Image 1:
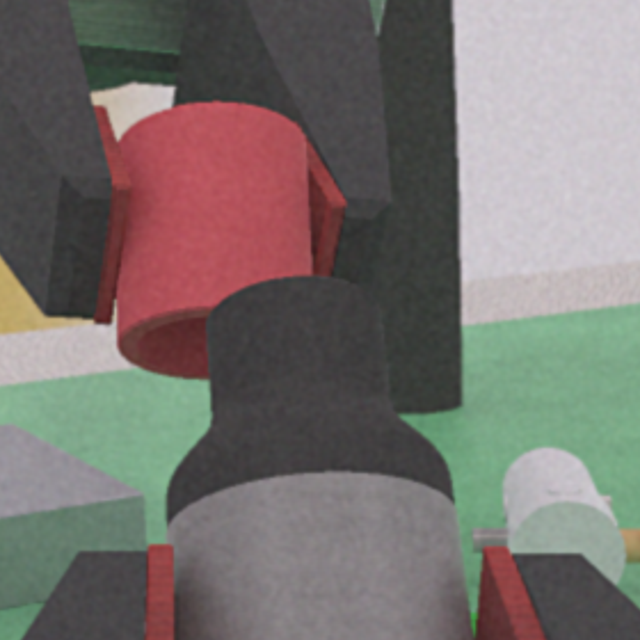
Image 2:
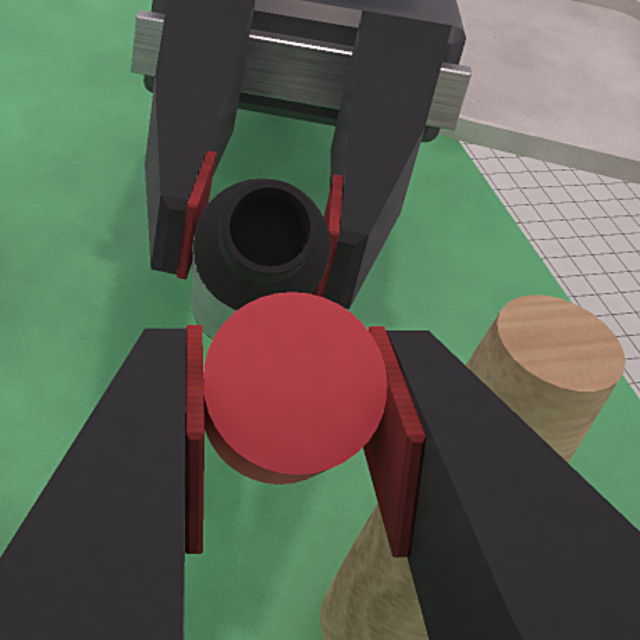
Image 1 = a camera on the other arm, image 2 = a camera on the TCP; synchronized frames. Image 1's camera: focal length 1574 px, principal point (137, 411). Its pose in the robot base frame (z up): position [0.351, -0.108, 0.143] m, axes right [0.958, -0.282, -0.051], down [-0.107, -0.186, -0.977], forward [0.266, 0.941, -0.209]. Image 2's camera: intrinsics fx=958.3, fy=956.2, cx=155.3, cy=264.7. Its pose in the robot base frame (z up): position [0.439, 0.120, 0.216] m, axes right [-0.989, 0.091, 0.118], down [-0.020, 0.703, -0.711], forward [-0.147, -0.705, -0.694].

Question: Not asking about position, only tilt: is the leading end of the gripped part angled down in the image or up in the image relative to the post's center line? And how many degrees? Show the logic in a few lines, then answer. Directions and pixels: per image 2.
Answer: Leading end at (277, 406)
20 mm back along its center line: (292, 384)
If it were straight, that would be at (293, 406)
The difference has a component of 21.4 px up in the image
At about 8.81 px/mm, that's 21.4 / 8.81 = 2.4 mm
Its rear end leans asin(2.4 / 20) = 7° that way, so its leading end points down in the image
=> Down, 7 degrees
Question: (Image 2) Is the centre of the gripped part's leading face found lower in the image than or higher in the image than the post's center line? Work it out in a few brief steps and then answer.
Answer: Leading end at (277, 406), post at (269, 226)
Gap along the axis ≈ 11.7 mm
Pushed straight on, it lands at (269, 407)
Its miss has a component of 180.4 px down in the image
Scale that way ≈ 6.68 px/mm
Offset = 180.4 / 6.68 = 27.0 mm
=> Lower
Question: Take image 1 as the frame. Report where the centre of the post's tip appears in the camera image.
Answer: (292, 318)
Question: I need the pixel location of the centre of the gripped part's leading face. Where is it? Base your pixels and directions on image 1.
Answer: (215, 346)
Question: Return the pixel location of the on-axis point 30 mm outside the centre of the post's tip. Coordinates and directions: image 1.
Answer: (268, 37)
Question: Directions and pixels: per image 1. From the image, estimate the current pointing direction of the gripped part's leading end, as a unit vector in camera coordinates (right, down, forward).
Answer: [0.01, 0.94, -0.33]
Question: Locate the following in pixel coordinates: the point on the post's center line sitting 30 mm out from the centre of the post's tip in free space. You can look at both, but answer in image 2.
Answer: (290, 179)
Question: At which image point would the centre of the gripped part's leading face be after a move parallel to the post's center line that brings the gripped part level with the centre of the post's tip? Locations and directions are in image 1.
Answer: (221, 450)
